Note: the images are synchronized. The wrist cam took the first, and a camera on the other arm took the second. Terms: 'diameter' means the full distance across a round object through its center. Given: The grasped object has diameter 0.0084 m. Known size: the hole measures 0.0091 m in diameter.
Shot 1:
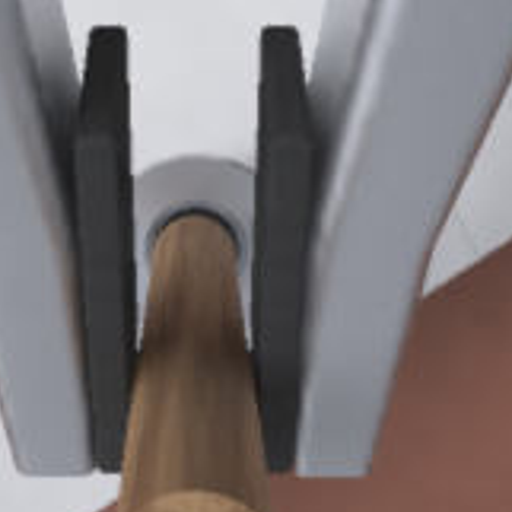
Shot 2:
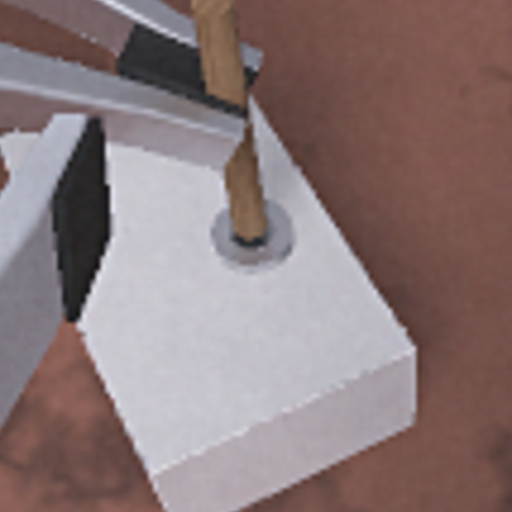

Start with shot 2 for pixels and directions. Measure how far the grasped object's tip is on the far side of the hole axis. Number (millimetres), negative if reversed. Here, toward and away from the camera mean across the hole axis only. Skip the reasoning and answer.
0
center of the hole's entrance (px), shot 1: [196, 250]
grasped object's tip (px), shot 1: [193, 256]
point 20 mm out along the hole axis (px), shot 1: [196, 295]
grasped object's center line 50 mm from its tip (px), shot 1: [193, 410]
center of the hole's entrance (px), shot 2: [252, 230]
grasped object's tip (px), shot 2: [250, 224]
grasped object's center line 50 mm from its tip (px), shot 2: [226, 85]
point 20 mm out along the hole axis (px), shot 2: [243, 180]
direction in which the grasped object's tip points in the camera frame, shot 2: [0.04, 0.58, 0.82]
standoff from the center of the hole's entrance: 3 mm
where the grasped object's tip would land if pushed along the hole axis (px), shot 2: [251, 231]
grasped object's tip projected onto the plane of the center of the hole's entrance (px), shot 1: [194, 250]
